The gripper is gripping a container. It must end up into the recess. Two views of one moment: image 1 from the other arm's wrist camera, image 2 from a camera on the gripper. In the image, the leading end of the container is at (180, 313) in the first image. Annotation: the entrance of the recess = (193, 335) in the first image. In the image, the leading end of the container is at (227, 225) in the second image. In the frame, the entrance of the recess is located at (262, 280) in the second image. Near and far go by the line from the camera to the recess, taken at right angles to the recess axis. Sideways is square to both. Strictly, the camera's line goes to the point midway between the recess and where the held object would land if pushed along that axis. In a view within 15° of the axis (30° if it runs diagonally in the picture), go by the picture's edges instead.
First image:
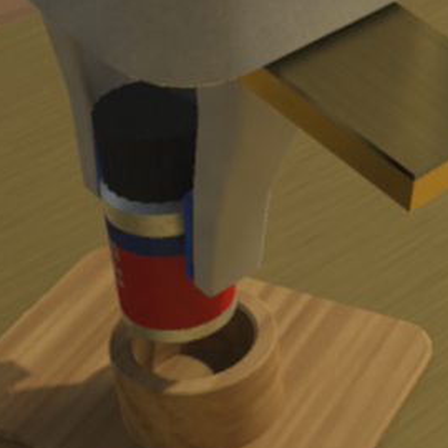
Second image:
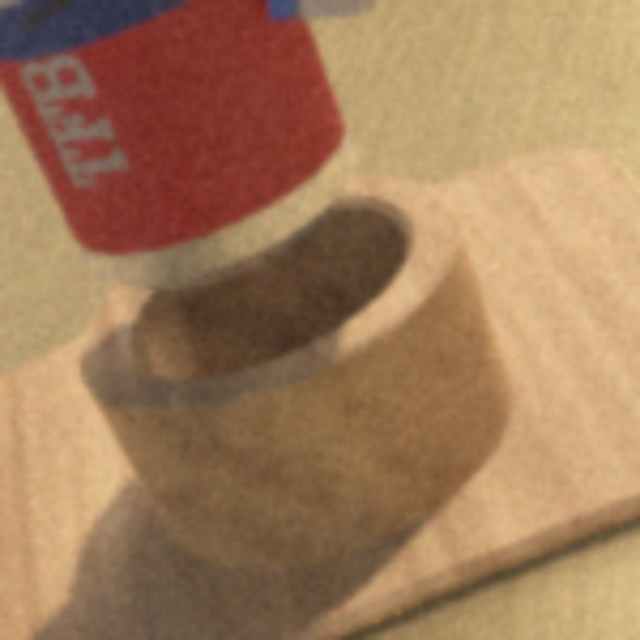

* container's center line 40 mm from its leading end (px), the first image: (155, 127)
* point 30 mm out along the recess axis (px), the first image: (172, 205)
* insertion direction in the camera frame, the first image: [0.00, 0.78, 0.62]
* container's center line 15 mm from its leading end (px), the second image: (157, 56)
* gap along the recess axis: 6.7 mm
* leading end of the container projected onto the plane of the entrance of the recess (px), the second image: (258, 294)
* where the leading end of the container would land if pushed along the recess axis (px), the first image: (184, 340)

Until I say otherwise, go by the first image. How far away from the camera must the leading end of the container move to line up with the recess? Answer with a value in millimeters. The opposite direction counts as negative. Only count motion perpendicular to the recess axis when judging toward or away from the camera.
1.1

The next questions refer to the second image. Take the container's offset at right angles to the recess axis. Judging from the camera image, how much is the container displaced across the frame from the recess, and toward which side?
0.7 mm toward the left

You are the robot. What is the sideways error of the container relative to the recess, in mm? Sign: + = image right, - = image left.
-0.7 mm
